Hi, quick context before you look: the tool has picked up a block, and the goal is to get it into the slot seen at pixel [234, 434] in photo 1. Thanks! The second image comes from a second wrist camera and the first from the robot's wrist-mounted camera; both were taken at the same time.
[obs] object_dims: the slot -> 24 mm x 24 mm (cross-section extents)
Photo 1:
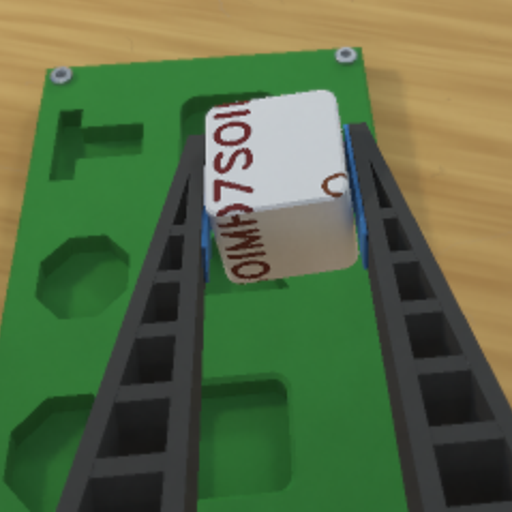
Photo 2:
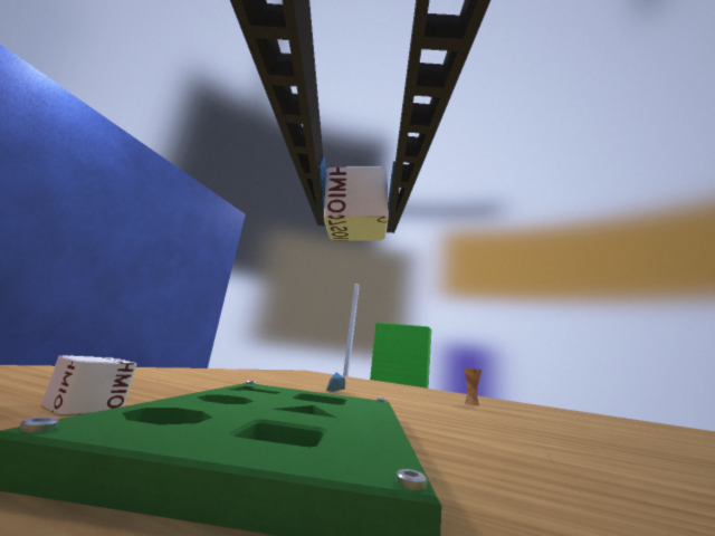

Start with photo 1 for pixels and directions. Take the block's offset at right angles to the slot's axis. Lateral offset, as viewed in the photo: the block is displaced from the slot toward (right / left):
Right
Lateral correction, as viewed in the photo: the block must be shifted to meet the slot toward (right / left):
Left
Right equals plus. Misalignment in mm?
14.5 mm
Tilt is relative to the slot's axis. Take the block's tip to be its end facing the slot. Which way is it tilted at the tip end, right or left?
right
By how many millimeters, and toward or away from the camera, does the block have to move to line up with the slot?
3.1 mm toward the camera.
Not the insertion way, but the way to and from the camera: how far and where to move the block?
3.1 mm closer to the camera
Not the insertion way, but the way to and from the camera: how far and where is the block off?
3.1 mm too far from the camera
